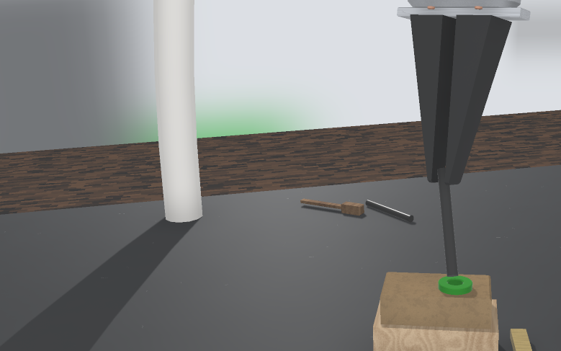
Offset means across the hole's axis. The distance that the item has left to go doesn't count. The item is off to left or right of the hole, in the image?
Left

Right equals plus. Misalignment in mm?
-1.8 mm

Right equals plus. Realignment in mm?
1.8 mm

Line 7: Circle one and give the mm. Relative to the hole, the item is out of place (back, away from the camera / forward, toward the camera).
Forward, toward the camera, 5.2 mm

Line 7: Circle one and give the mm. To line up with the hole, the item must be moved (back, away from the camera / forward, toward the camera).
Back, away from the camera, 5.2 mm

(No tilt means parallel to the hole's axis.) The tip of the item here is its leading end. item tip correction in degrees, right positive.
-6

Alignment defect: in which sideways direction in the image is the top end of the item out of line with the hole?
Left

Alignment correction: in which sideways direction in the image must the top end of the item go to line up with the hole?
Right

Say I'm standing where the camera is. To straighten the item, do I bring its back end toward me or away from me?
Toward

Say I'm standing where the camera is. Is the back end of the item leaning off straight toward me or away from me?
Away
